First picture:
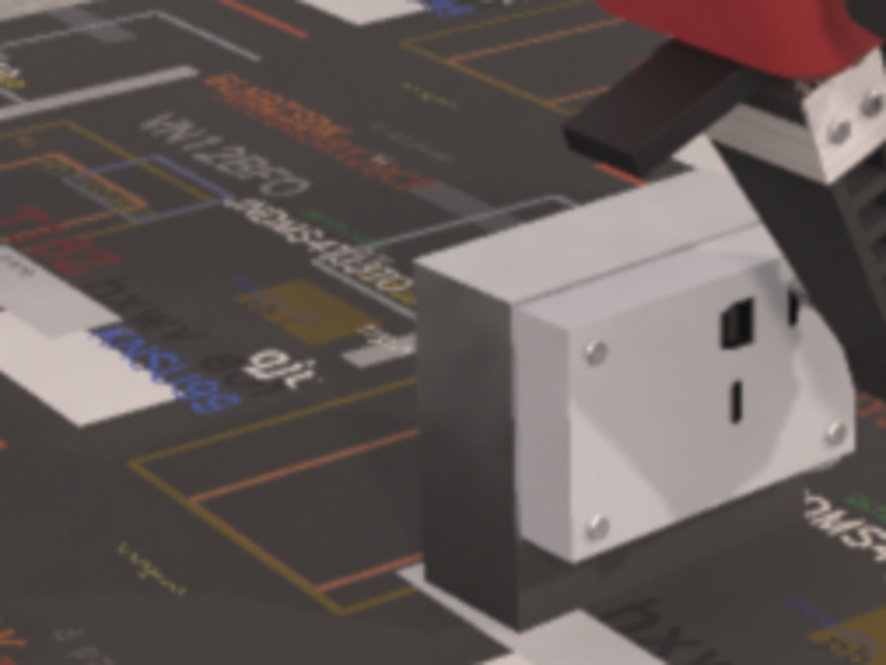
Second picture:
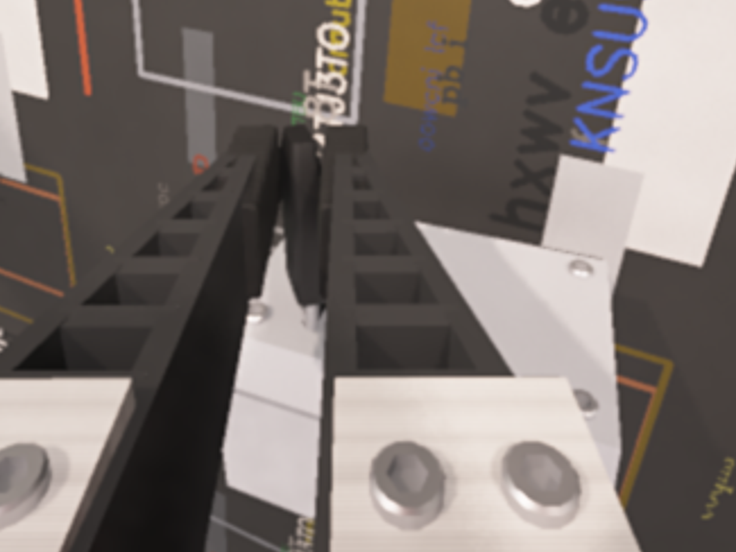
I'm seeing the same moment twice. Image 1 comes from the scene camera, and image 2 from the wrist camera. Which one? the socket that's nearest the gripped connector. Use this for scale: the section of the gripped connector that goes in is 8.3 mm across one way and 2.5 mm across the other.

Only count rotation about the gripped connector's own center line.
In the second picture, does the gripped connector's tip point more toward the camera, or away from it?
Away
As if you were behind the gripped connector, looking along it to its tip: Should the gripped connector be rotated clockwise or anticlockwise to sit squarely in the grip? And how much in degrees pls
Clockwise, 18°
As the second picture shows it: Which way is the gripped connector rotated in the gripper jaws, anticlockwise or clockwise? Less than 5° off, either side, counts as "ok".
Anticlockwise
